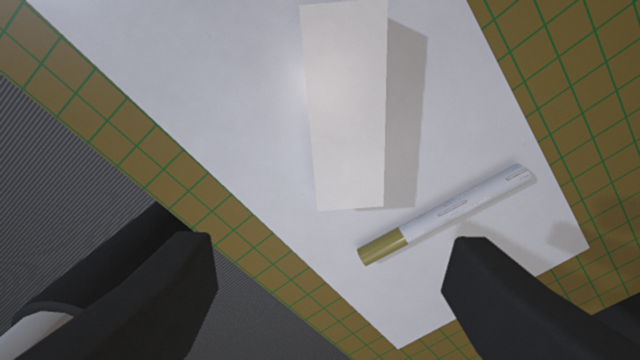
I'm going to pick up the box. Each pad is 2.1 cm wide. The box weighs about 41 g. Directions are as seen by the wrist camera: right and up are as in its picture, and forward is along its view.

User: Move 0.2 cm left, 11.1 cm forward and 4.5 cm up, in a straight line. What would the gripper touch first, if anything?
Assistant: The box

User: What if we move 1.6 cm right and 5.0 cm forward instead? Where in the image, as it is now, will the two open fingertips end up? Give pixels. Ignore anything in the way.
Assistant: (293, 228) and (429, 231)

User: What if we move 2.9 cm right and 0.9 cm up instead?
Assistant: (319, 231) and (548, 234)

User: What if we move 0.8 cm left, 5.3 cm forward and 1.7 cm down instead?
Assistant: (244, 262) and (377, 264)

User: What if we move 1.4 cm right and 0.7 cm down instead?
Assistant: (265, 289) and (495, 291)

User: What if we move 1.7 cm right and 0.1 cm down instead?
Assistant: (276, 266) and (506, 268)

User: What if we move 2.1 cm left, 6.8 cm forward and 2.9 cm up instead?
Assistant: (228, 168) and (347, 171)

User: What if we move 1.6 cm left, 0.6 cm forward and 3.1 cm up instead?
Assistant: (171, 152) and (386, 157)
